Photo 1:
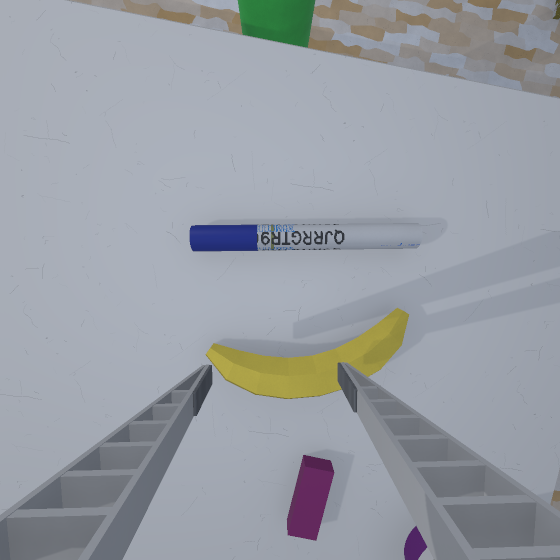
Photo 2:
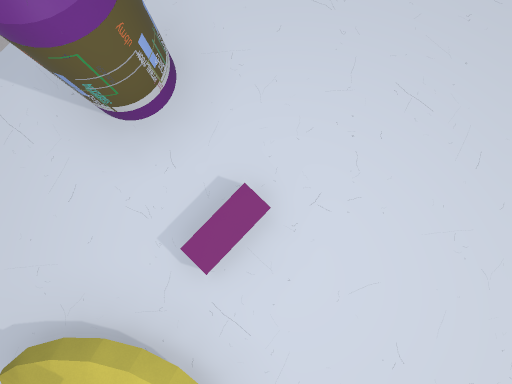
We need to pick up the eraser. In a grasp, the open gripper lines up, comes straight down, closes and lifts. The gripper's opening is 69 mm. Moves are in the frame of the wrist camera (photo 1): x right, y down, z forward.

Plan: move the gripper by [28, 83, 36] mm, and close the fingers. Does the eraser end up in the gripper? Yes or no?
Yes

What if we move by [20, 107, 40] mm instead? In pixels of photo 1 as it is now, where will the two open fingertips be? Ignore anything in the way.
[256, 507] and [354, 504]

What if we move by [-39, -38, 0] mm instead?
[141, 305] and [267, 303]
